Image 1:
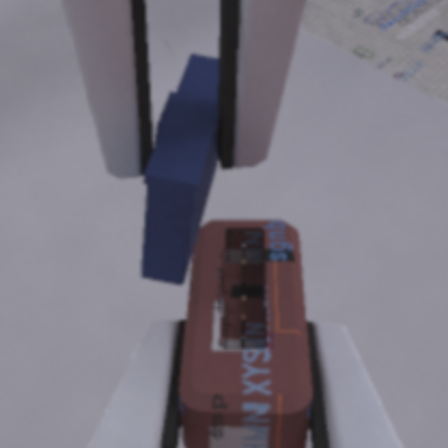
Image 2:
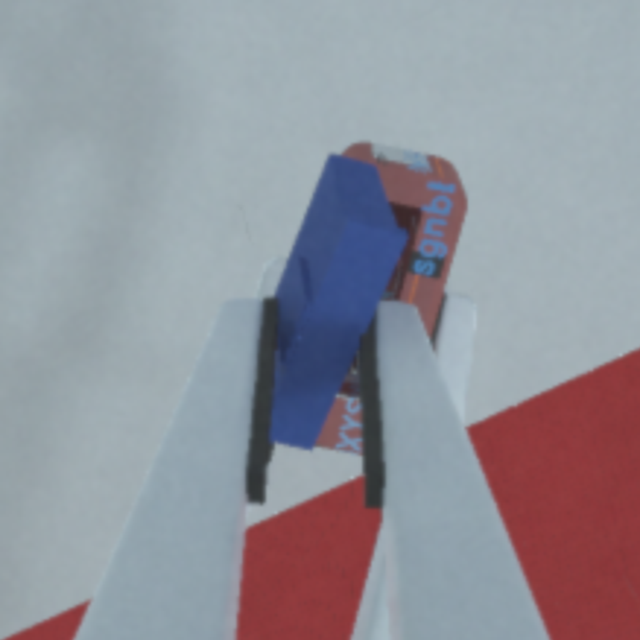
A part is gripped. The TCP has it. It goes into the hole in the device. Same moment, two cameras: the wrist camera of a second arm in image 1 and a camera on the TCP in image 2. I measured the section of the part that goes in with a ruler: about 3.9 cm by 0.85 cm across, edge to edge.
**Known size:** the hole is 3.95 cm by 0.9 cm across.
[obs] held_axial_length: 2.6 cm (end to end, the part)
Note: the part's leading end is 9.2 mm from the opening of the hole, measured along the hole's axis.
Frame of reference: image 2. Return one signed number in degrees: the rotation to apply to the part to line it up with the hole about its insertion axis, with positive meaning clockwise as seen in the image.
-7
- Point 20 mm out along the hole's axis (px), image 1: (245, 199)
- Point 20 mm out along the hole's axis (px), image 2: (377, 353)
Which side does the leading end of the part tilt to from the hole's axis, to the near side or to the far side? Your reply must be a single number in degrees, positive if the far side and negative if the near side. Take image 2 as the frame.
-9
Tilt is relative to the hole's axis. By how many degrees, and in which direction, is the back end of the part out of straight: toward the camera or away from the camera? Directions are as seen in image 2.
9°, away from the camera
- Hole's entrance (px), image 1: (243, 282)
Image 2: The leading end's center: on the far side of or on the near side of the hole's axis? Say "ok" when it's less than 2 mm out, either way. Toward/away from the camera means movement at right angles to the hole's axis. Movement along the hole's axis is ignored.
Near side
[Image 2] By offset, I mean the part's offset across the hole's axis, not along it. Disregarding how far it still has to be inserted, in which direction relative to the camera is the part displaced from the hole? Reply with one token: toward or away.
toward
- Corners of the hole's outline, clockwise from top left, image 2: (373, 198), (424, 208), (372, 401), (325, 392)
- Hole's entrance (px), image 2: (372, 304)
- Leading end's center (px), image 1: (181, 217)
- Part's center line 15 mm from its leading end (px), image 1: (188, 159)
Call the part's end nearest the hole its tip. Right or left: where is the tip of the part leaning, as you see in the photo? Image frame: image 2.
left
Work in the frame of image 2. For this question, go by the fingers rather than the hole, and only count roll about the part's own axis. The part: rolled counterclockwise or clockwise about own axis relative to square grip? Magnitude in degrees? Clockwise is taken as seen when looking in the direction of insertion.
Clockwise, 19 degrees
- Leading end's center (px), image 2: (313, 258)
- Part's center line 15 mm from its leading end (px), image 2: (322, 306)
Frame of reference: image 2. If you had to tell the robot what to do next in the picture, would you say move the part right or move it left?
I'd say move it right.
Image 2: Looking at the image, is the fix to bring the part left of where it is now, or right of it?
The fix is to bring it right.
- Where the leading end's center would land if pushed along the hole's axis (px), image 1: (183, 253)
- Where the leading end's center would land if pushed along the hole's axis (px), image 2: (314, 240)
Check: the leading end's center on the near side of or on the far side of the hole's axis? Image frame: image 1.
Far side
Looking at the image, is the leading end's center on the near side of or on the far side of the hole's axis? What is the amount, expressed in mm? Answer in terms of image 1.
Far side, 10.5 mm
